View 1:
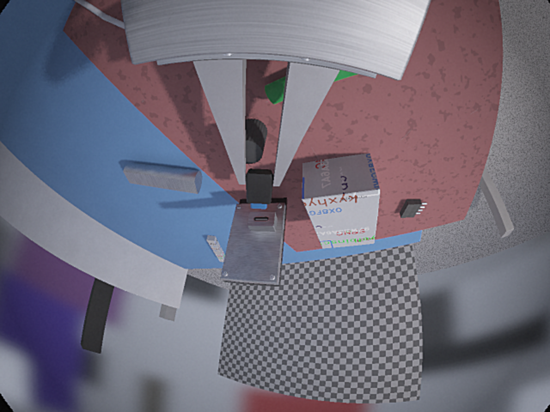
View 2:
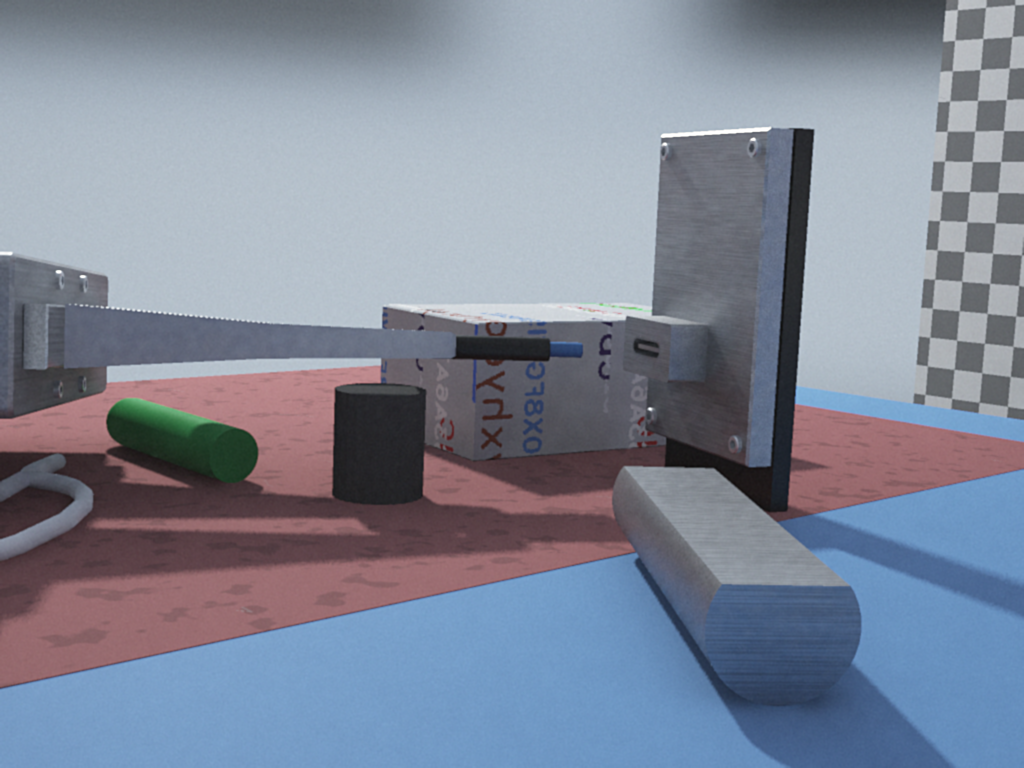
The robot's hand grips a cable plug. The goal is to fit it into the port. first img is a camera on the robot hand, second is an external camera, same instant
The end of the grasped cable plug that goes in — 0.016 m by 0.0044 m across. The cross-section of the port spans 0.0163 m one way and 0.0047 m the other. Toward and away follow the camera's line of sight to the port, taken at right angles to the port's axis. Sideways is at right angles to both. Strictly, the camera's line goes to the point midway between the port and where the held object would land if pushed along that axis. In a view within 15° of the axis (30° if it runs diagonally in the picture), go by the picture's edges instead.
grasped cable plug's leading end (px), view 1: (258,206)
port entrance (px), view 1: (261,218)
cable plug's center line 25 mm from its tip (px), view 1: (259,191)
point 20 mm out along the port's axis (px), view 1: (256,208)
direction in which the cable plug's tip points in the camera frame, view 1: [-0.10, 0.55, 0.83]
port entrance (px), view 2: (646,348)
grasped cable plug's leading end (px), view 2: (578,350)
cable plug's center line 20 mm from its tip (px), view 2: (511,348)
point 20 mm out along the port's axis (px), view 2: (586,348)
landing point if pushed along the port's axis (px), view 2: (642,349)
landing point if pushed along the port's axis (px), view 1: (263,218)

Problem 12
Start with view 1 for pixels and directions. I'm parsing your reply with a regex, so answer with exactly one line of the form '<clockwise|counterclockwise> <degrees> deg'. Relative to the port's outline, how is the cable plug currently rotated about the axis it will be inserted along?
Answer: counterclockwise 5 deg

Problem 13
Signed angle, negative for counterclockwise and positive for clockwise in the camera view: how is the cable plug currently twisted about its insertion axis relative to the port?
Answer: -5°

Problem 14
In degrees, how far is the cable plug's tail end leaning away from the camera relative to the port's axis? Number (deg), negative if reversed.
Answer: -7

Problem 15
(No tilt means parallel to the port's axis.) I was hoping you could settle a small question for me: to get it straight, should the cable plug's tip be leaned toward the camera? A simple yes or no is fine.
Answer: Yes

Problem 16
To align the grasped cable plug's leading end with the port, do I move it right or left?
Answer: left

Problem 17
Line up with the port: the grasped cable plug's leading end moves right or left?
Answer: left
